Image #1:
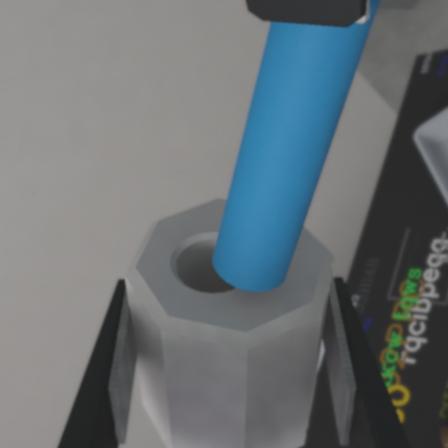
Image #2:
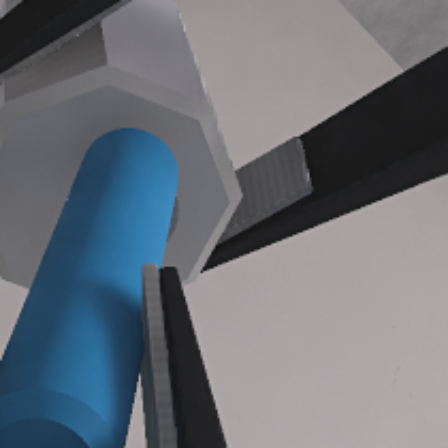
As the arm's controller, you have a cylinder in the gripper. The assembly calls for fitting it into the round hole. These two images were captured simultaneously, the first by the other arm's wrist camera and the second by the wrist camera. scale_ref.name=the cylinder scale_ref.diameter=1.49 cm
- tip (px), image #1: [247, 272]
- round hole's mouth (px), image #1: [213, 261]
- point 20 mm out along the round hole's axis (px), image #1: [212, 185]
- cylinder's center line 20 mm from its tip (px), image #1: [271, 190]
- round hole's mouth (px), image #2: [121, 213]
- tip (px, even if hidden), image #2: [130, 170]
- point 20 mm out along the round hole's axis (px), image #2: [131, 279]
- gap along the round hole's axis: 0.0030 m
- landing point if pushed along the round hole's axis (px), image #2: [129, 161]
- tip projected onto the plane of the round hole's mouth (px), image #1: [247, 283]
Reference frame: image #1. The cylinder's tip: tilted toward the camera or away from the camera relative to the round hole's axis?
toward
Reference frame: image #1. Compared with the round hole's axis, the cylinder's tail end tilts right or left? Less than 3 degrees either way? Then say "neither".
right
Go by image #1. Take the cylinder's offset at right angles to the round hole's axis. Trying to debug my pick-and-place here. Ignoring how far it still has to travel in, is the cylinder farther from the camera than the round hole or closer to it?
Closer
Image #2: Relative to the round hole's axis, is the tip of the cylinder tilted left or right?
right
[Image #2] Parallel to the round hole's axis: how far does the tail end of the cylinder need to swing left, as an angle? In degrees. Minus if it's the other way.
-9
